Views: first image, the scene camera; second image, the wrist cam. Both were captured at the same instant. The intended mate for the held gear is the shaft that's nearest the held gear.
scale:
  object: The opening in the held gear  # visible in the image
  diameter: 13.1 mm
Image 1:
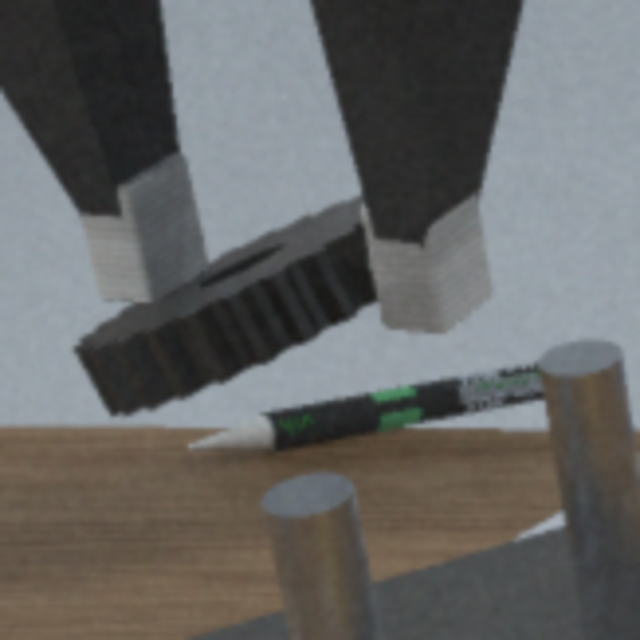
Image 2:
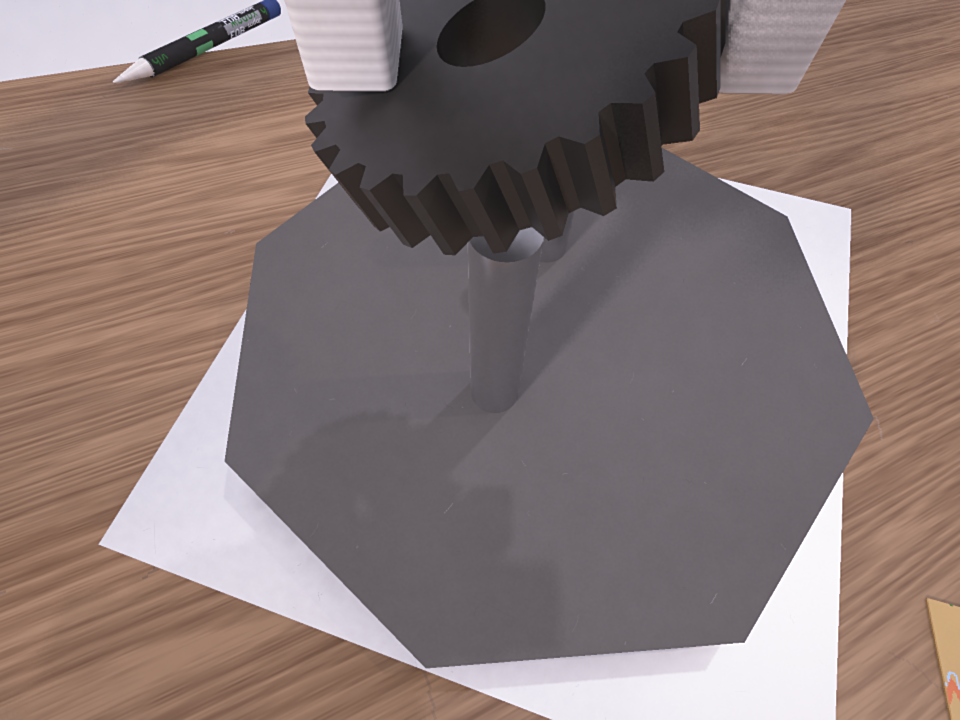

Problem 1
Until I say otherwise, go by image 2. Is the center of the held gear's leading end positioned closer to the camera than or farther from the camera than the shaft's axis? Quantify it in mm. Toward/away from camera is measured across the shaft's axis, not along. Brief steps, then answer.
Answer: Image 2: leading end at (515,97), shaft at (505,231)
Image 1: leading end at (274,330), shaft at (307,494)
Let g be the gap along the axis, d the offset away from image 2's camera, and s the offset to the right in image 2
s ≈ 0.0 mm
In image 2 it looks 16.7 mm out along the axis: 0.65 g + 0.76 d = 16.7
In image 1 it looks 22.9 mm out along the axis: 0.9 g + 0.32 d - 0.3 s = 22.9
Solving: g = 25.3 mm, d = 0.3 mm
Answer: 0.3 mm farther

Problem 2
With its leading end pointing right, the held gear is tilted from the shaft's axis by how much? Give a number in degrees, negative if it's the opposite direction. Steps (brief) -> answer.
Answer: Leading end at (515,97)
10 mm back along its center line: (488,24)
If it were straight, that would be at (521,19)
The difference has a component of 31.9 px left
At about 8.88 px/mm, that's 31.9 / 8.88 = 3.6 mm
Its back end leans asin(3.6 / 10) = 21° that way, so its leading end points right
Answer: 21
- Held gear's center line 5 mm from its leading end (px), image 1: (257,297)
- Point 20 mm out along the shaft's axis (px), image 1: (281,366)
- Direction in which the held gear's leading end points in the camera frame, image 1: [0.41, 0.88, 0.25]
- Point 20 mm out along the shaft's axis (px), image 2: (512,133)
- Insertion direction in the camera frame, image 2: [-0.01, 0.47, 0.88]
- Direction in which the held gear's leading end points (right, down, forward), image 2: [0.35, 0.45, 0.82]
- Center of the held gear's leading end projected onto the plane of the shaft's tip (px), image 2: (506,231)
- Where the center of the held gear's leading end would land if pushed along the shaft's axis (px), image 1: (308,494)

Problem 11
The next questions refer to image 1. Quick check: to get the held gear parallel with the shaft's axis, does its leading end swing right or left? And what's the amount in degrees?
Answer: 16° left

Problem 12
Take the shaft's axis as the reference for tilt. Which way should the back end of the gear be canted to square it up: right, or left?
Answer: It should be canted right.
